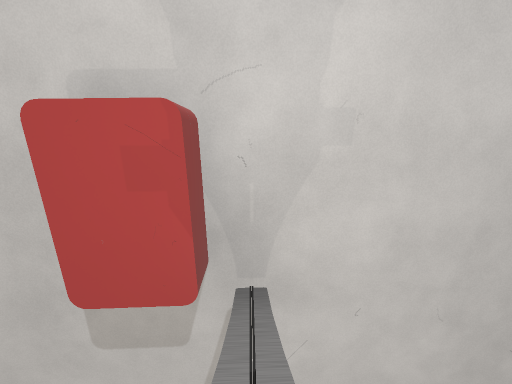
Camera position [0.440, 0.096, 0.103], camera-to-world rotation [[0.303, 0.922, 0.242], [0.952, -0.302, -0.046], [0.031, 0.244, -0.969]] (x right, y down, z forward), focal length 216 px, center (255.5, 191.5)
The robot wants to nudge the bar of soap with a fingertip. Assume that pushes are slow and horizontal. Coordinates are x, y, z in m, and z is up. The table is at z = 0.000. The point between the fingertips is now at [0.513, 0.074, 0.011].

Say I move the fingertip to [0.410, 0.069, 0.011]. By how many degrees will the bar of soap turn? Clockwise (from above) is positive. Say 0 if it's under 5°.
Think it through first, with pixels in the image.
The push goes from [251, 294] to [158, 84].
In the image, it goes mostly up.
The center of mass is at [135, 205].
The push's line passes right of the center of mass.
Pushing up, right of the center of mass, turns it counterclockwise.
Answer: -15

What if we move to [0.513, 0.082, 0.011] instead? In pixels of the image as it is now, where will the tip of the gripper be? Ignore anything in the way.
[268, 289]

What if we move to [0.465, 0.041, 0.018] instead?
[141, 236]
